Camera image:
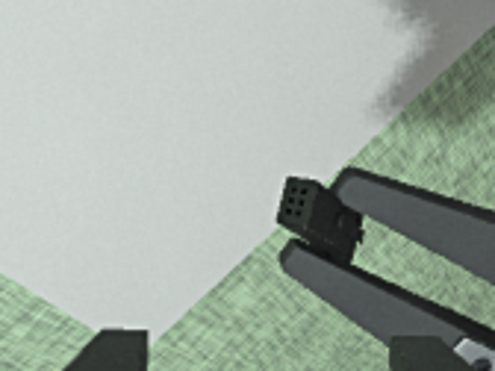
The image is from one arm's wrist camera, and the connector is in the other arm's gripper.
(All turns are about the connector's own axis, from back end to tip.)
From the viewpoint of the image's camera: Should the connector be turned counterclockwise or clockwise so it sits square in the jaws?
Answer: clockwise
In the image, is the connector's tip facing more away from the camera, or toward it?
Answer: toward
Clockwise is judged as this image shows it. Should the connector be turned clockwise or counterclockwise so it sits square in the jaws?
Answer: clockwise
